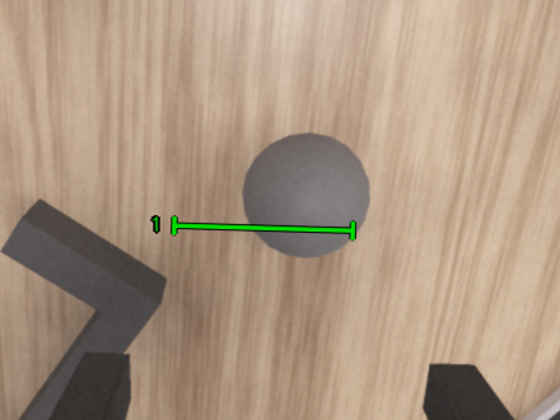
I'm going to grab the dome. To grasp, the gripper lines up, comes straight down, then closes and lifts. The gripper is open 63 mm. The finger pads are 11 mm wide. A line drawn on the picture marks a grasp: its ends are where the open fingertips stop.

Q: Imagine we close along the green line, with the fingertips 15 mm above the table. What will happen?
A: A finger hits the dome on the way in.
